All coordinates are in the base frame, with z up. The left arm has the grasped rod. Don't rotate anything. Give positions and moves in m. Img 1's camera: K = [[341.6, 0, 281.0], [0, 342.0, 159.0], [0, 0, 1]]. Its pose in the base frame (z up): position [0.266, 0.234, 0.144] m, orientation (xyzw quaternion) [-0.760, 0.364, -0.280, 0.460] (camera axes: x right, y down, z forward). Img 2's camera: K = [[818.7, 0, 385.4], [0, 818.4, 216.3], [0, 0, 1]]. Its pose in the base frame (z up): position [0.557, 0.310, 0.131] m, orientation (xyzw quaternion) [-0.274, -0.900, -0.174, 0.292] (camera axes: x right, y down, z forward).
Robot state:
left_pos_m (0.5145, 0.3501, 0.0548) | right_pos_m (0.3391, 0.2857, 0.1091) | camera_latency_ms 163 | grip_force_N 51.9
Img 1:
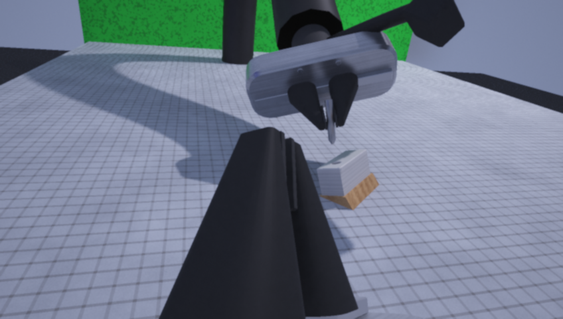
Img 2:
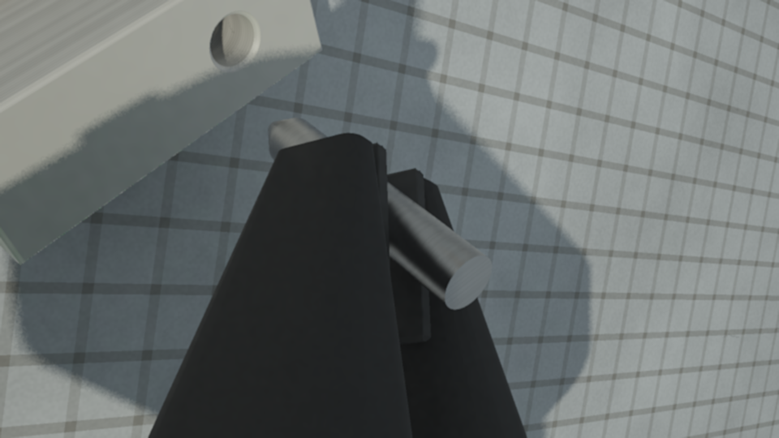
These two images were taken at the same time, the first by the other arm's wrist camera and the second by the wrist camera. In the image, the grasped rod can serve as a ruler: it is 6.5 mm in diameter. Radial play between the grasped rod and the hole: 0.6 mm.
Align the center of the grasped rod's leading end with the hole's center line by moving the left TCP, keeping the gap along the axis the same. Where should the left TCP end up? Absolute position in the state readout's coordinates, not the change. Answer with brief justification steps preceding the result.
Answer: Now at (0.5145, 0.3501, 0.0548)
Move by (-0.0066, -0.0037, 0.0015)
x: 0.5145 - 0.0066 = 0.5079
y: 0.3501 - 0.0037 = 0.3464
z: 0.0548 + 0.0015 = 0.0563
Answer: (0.5079, 0.3464, 0.0563)
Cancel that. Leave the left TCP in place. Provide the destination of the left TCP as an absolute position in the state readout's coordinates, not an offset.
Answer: (0.5145, 0.3501, 0.0548)
